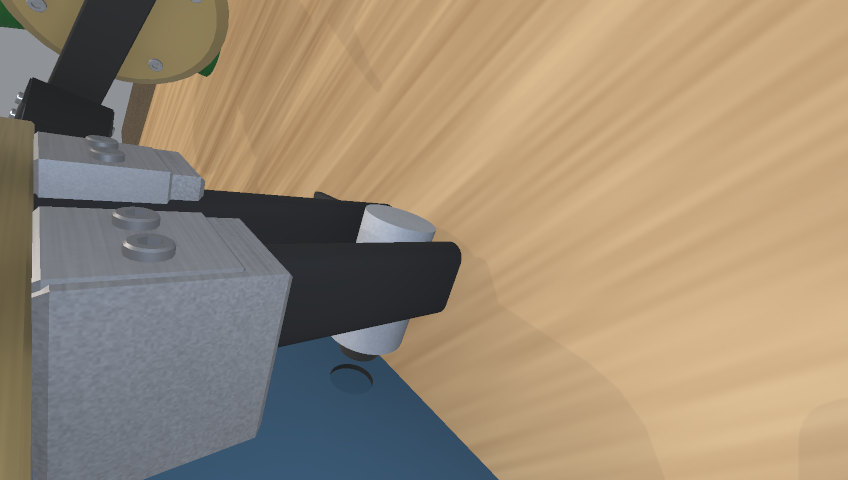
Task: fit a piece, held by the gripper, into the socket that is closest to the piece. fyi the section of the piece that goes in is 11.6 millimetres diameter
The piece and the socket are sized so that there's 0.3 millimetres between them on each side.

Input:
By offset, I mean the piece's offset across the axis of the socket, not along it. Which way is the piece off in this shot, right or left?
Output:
It's off to the left.
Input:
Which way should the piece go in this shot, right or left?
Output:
It should go right.
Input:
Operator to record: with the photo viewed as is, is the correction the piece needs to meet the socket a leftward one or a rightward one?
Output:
Rightward
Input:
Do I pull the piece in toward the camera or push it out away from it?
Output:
Pull it in toward the camera, 2 mm.
